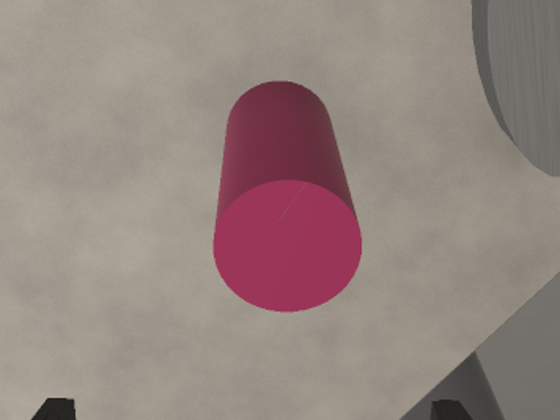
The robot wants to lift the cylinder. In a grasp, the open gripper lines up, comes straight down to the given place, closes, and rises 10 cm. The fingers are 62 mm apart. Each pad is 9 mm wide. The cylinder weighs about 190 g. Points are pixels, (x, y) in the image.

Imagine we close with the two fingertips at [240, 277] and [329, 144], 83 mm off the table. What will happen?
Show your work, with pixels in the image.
Way in: clear.
The fingers overlap it by 28 mm from their tips.
Width at the pads: 48 mm
Once gripped, the pads press on it head-on.
Weight: about 190 g
Center of mass: [282, 179], 1 mm horizontally from the middle of where it's gripped
The pads can hold that.
Answer: It's held firmly, and lifts cleanly.
